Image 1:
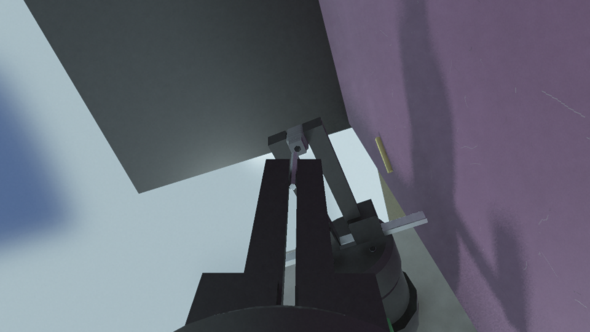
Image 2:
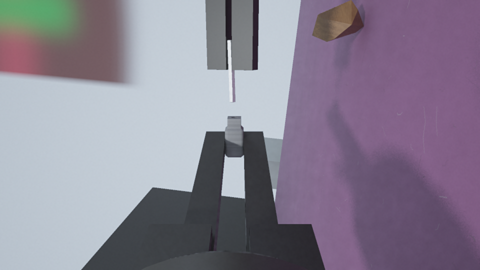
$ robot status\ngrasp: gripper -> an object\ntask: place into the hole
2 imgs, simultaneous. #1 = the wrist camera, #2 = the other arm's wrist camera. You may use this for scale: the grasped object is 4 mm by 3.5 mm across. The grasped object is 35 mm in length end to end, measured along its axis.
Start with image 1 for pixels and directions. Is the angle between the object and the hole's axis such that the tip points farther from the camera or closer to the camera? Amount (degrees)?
closer, 1 degree
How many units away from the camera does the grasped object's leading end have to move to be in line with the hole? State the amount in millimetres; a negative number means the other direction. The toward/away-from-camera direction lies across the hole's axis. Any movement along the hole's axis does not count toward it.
0.8
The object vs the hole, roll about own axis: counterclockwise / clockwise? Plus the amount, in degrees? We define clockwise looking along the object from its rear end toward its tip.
Unclear from this view: probably between 12 degrees clockwise and 26 degrees counterclockwise. I'd look again from closer, or from another side.
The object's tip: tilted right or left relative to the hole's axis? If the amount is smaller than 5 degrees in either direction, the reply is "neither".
neither
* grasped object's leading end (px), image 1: [294, 154]
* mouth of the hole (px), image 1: [297, 148]
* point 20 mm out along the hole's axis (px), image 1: [297, 164]
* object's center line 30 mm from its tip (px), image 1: [293, 181]
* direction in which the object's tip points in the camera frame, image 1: [0.03, -0.47, 0.88]
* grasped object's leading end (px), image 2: [232, 102]
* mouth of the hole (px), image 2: [234, 117]
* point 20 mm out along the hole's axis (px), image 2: [234, 83]
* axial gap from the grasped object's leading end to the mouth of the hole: 9.2 mm
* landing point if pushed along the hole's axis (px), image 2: [232, 116]
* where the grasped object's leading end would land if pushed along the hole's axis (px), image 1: [295, 147]
